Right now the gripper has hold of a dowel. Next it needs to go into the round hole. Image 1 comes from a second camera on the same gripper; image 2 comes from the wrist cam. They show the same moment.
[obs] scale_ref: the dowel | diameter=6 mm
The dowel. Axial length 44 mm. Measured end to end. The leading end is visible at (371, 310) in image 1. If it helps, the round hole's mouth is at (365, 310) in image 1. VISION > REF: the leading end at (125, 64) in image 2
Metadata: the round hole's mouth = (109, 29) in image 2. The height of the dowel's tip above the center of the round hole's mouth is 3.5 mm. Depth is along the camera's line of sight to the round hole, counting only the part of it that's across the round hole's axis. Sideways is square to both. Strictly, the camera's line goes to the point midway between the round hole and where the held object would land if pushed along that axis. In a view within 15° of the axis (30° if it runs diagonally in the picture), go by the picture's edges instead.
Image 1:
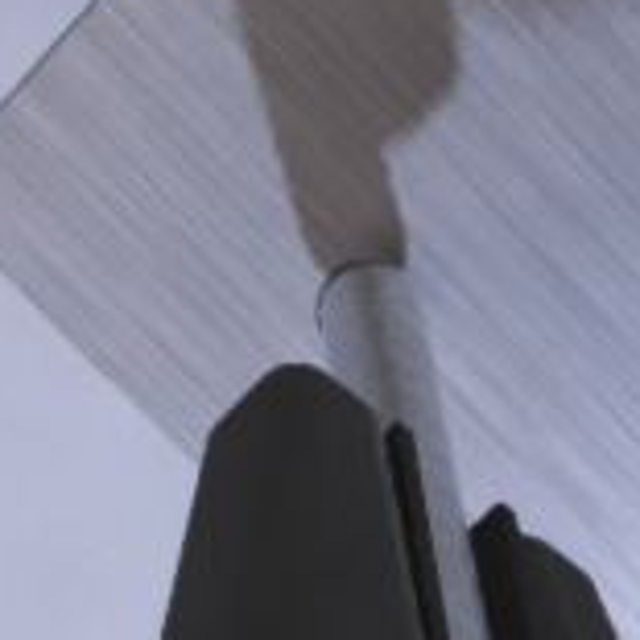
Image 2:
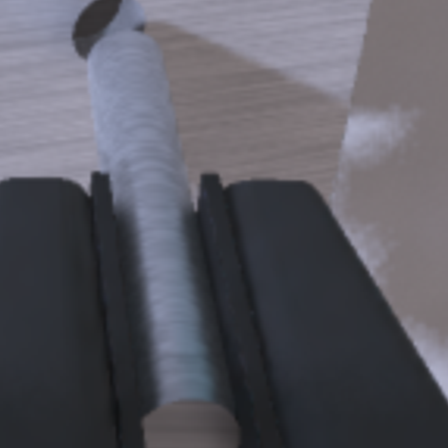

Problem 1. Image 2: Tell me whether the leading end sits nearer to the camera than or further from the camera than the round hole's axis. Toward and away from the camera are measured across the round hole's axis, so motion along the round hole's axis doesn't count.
further

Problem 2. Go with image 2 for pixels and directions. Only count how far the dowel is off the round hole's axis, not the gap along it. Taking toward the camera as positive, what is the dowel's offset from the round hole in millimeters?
-1.0 mm

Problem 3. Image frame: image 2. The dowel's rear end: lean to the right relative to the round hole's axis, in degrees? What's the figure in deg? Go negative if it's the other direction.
-14

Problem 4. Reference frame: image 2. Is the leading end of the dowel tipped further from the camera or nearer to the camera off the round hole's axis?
further

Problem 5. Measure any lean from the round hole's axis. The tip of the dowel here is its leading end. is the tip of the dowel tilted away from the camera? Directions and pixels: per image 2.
yes
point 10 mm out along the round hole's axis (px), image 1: (338, 357)
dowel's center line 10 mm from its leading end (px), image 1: (385, 398)
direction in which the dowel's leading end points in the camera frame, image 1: [-0.04, -0.62, 0.79]
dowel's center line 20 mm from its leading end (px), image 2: (148, 207)
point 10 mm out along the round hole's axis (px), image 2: (161, 90)
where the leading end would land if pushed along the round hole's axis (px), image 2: (108, 44)
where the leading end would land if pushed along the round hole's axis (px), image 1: (380, 295)

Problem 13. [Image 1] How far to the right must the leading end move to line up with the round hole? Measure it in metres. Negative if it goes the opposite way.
-0.0003
